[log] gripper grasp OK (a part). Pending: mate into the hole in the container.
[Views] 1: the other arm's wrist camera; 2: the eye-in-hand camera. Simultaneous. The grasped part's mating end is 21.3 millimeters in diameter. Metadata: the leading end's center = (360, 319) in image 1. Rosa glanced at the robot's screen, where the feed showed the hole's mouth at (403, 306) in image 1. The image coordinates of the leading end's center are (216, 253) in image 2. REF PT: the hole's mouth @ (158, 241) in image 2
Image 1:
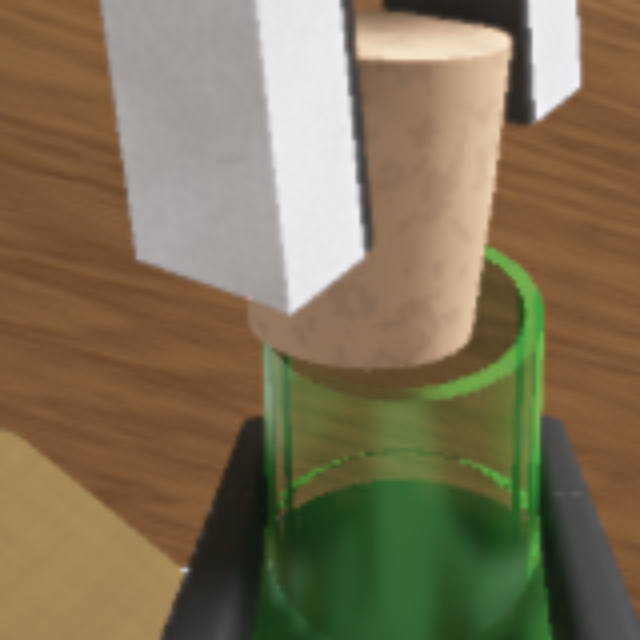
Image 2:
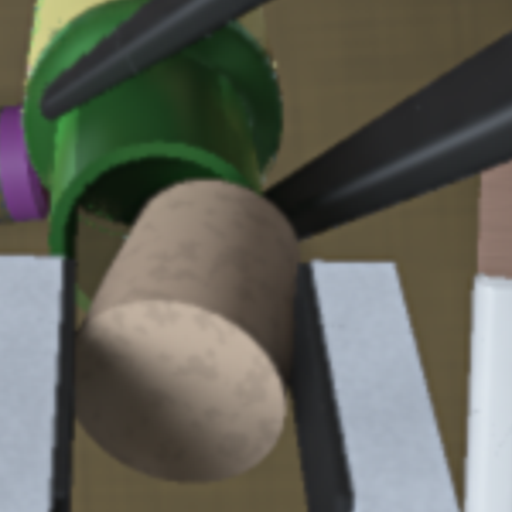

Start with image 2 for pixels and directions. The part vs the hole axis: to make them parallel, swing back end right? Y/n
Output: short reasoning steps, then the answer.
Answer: Leading end at (216, 253)
20 mm back along its center line: (182, 362)
If it were straight, that would be at (227, 352)
The difference has a component of 45.8 px left
At about 9.74 px/mm, that's 45.8 / 9.74 = 4.7 mm
Its back end leans asin(4.7 / 20) = 14° that way, so its leading end points right
Answer: yes
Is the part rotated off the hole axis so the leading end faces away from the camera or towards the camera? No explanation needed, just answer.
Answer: towards
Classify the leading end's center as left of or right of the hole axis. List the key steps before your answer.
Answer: Leading end at (216, 253), hole at (158, 241)
Gap along the axis ≈ 2.5 mm
Pushed straight in, it lands at (215, 242)
Its miss has a component of 56.5 px right
Scale that way ≈ 8.65 px/mm
Offset = 56.5 / 8.65 = 6.5 mm
Answer: right
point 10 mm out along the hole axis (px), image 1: (403, 209)
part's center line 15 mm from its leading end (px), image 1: (370, 148)
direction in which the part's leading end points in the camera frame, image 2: [0.24, -0.41, 0.88]
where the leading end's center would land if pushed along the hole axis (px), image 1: (360, 344)
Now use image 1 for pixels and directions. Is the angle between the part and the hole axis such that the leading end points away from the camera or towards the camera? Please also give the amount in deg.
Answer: 14° towards
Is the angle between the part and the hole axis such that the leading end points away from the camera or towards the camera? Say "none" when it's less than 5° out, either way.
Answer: towards
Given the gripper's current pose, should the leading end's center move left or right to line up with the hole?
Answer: right
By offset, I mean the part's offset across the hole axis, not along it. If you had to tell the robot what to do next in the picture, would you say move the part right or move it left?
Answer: I'd say move it right.
